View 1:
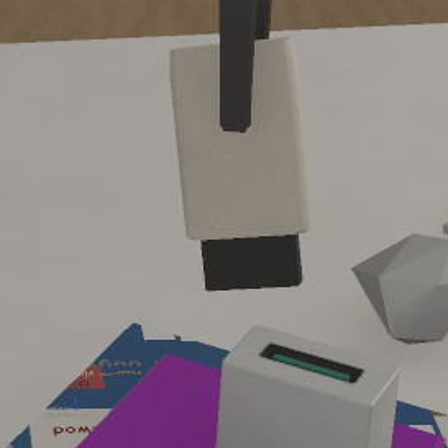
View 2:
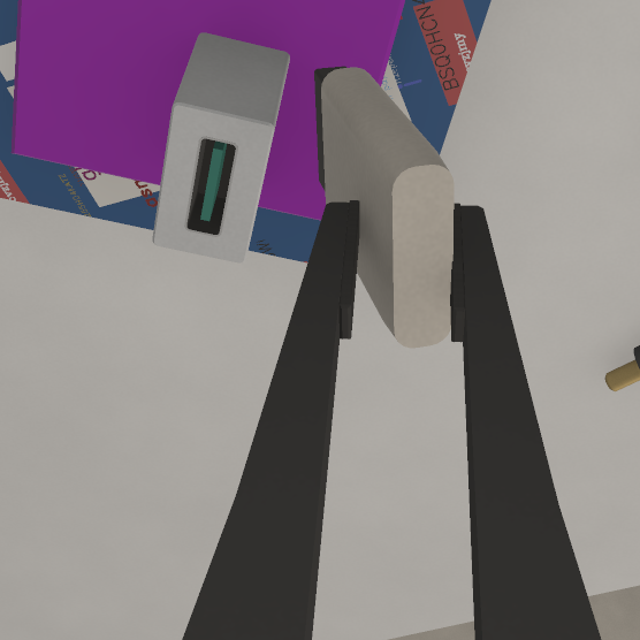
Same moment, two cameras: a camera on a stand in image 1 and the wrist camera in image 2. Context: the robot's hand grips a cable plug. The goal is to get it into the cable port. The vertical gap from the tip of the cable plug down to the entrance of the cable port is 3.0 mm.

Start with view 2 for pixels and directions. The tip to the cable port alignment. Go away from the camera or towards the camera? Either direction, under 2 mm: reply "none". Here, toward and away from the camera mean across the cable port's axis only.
away
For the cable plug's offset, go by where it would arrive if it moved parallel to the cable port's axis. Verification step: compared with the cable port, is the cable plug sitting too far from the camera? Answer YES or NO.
NO
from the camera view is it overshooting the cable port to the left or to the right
to the right
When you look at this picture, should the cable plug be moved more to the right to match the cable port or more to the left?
left
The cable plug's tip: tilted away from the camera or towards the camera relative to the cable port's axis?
away
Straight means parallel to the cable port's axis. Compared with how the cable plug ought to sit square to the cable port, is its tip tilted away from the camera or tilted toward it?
Away from the camera
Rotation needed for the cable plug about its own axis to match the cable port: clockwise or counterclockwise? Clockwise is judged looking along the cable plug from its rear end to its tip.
clockwise
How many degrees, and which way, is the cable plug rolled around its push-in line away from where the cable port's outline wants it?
13° counterclockwise.
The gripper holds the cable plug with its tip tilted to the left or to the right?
The tip is tilted to the left.
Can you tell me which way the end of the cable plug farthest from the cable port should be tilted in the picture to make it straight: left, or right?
Left
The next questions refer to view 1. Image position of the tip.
(254, 286)
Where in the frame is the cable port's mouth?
(311, 363)
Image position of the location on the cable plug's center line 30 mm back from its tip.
(240, 150)
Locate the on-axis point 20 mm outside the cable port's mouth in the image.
(319, 279)
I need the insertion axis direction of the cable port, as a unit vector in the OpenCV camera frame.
[0.01, 0.88, 0.48]
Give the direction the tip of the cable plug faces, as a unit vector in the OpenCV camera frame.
[0.12, 0.98, 0.14]
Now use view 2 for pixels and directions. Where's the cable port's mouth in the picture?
(210, 188)
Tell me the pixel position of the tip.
(332, 125)
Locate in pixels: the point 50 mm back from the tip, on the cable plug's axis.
(416, 248)
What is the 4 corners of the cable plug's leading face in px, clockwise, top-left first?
(313, 68), (347, 65), (350, 179), (318, 182)
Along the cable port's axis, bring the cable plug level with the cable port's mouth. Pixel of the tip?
(334, 115)
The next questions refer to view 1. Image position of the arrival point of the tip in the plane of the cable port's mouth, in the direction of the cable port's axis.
(253, 298)
